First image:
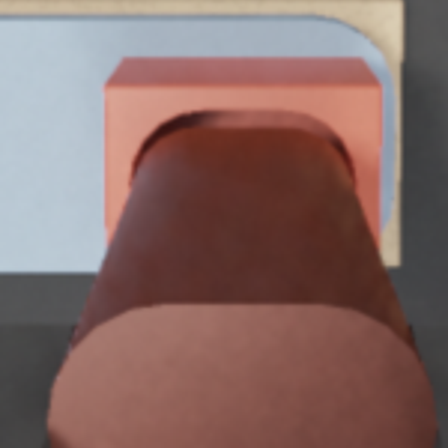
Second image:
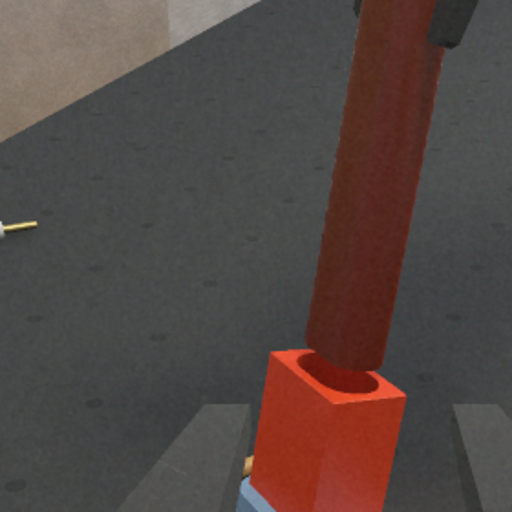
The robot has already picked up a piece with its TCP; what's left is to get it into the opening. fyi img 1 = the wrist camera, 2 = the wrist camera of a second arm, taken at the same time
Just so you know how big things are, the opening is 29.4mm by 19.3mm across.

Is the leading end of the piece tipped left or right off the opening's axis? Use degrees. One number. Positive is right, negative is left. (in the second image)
0
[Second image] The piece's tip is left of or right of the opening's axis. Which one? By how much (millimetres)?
0.5 mm right
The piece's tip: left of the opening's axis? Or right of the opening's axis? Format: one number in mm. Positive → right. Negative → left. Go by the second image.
0.5
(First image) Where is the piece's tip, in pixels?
(242, 195)
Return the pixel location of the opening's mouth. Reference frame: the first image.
(242, 184)
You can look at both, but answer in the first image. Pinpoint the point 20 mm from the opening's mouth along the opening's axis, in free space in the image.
(242, 207)
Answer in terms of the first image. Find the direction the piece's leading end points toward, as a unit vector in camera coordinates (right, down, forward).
[0.00, -0.16, 0.99]
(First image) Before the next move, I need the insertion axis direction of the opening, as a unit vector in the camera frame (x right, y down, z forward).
[0.00, -0.17, 0.99]
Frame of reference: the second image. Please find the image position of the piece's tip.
(343, 351)
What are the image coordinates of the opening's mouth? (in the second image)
(337, 372)
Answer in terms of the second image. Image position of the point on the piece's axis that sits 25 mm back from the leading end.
(357, 271)
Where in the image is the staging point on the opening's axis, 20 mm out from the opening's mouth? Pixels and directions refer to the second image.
(349, 309)
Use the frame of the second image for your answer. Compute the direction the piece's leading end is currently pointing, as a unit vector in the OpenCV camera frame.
[-0.17, 0.91, 0.38]
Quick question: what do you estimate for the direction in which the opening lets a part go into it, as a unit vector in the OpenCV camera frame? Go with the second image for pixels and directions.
[-0.18, 0.91, 0.37]
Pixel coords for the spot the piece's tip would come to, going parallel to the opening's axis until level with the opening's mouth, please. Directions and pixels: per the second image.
(339, 372)
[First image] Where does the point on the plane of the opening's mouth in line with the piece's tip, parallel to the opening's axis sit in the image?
(242, 188)
